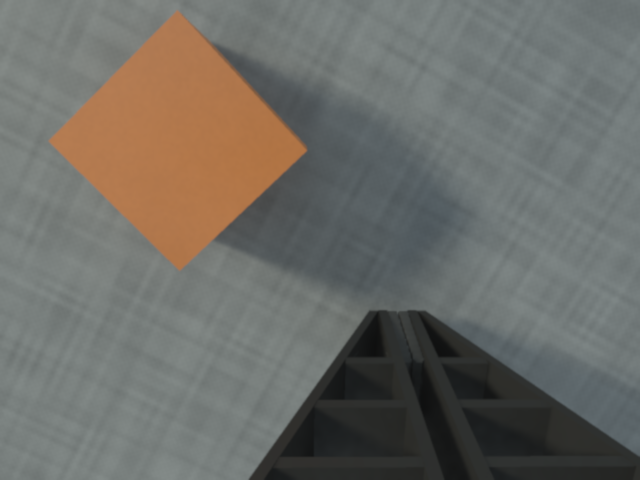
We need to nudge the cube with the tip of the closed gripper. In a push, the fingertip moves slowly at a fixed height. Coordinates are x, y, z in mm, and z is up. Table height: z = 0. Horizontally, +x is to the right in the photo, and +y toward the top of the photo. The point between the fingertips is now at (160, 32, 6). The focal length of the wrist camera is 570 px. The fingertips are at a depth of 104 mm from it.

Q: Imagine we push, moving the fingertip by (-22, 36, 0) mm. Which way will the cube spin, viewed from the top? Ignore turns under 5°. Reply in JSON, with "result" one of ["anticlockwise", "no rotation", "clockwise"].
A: {"result": "anticlockwise"}

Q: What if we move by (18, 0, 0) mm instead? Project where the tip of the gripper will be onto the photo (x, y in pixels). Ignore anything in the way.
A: (490, 345)

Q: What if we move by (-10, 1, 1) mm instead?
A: (341, 346)

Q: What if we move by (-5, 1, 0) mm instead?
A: (367, 340)
